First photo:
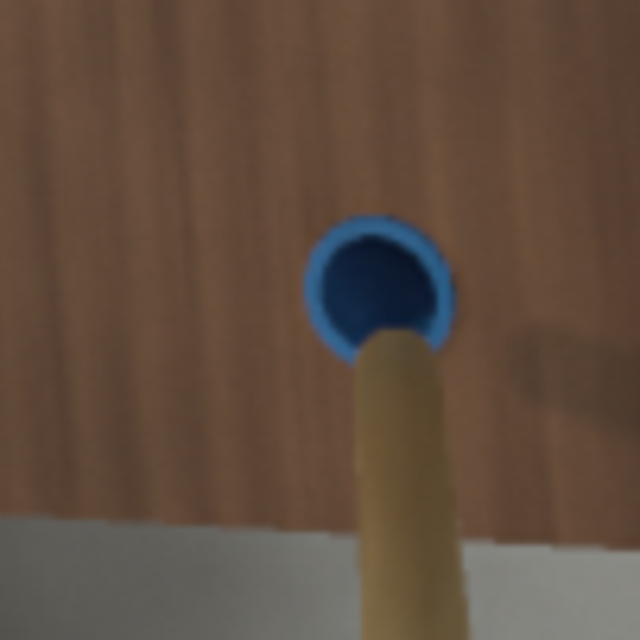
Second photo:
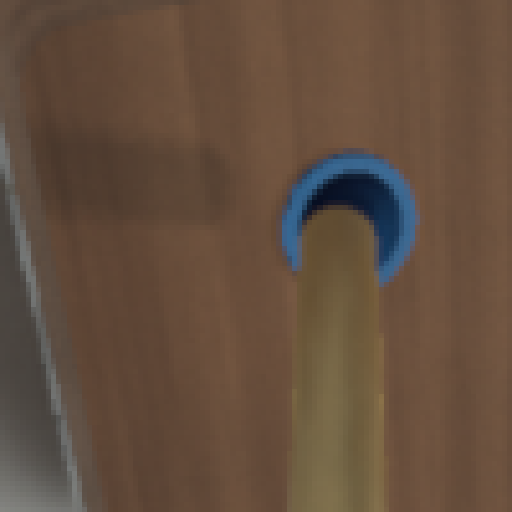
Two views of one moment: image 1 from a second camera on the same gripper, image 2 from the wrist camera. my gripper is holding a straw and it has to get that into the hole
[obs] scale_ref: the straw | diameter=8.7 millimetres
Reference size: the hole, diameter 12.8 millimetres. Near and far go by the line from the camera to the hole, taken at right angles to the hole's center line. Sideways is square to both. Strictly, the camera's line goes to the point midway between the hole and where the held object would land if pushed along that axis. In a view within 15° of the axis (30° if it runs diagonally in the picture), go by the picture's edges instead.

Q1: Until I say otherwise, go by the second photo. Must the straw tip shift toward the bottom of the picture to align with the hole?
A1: yes

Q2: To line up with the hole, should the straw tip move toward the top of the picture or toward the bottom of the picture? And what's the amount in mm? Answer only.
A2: 2 mm down

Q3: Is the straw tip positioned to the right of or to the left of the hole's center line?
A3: left

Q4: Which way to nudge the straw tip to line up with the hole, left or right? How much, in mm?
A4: 5 mm right

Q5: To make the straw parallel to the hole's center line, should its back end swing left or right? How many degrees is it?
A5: 16° right

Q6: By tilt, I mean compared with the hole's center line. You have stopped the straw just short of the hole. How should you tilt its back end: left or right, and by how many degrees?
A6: Right, 16°
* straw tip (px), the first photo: (396, 371)
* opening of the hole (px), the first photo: (378, 295)
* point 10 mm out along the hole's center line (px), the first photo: (354, 336)
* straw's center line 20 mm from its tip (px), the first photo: (404, 473)
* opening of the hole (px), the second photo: (350, 228)
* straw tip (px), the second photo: (337, 246)
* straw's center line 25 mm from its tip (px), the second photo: (337, 340)
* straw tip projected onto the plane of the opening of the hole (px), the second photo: (312, 210)
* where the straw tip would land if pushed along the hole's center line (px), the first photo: (421, 323)
